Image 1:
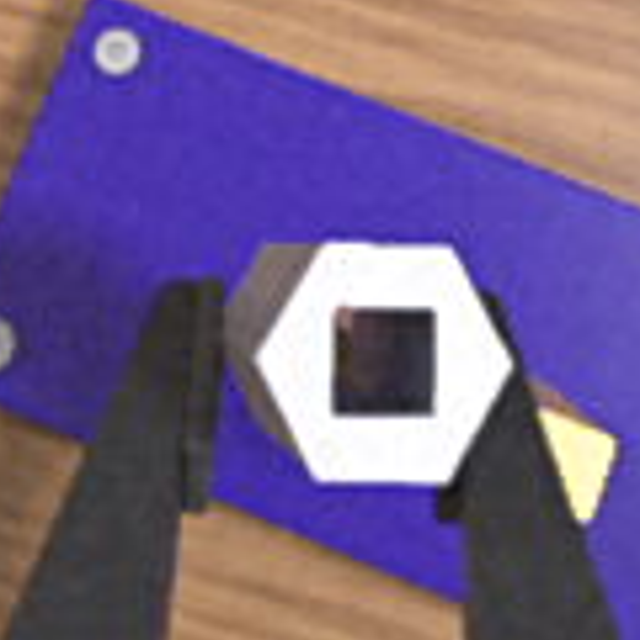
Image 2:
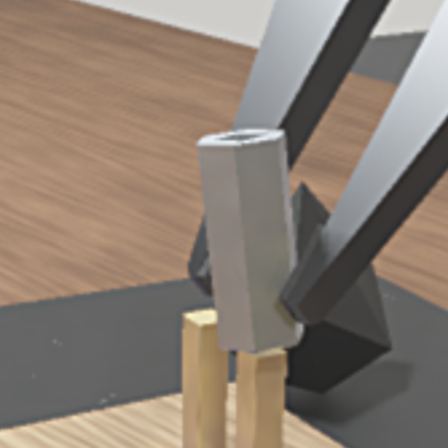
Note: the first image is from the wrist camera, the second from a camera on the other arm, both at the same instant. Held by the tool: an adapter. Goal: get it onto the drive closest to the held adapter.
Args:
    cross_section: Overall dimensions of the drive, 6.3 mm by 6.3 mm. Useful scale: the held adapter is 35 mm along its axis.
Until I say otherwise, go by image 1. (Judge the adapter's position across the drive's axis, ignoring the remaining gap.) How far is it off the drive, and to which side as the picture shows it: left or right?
2 mm to the left
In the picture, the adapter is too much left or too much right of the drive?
Too much left
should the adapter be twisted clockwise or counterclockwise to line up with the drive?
clockwise
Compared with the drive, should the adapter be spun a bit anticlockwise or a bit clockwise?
clockwise
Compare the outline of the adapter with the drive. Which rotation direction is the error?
Counterclockwise
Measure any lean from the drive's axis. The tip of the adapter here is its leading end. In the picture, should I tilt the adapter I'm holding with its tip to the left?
No
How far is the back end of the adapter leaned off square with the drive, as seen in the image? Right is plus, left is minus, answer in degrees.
9°
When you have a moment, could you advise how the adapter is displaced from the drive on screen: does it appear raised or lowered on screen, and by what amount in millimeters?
Raised, 3 mm
